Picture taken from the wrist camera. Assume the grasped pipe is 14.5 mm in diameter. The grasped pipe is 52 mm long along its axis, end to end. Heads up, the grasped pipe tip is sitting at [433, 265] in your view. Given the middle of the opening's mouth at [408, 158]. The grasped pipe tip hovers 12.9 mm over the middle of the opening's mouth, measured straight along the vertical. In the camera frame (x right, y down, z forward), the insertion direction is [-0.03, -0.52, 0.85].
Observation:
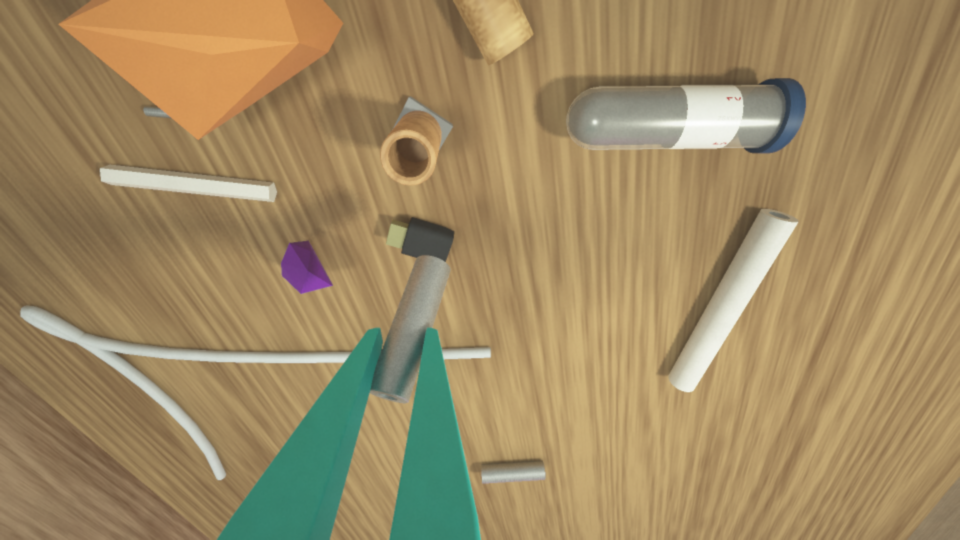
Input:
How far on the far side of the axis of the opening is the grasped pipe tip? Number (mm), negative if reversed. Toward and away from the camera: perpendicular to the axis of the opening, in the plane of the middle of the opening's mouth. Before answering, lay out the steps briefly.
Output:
Tip at [433, 265], opening at [408, 158]
Gap along the axis ≈ 12.9 mm
Pushed straight in, it lands at [435, 250]
Its miss has a component of 80.8 px farther from the camera
Scale that way ≈ 2.31 px/mm
Offset = 80.8 / 2.31 = 35.0 mm
Answer: 35.0
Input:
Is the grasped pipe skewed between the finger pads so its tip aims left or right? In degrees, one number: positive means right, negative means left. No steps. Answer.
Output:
13
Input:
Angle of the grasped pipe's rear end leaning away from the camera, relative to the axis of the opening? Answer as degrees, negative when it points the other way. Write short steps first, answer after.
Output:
If it were straight, the grasped pipe would be seen about 31° from end-on
It's seen about 62° from end-on
Its rear end leans 62 - 31 = 31° farther from the camera, so its tip points closer to the camera
Answer: 31
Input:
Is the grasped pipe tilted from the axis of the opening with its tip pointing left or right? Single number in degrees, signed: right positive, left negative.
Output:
6
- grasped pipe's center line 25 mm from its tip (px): [413, 322]
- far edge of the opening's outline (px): [404, 177]
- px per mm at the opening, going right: 2.8
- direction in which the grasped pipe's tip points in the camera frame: [0.23, -0.84, 0.49]
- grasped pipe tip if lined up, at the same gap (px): [403, 169]
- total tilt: 32 degrees
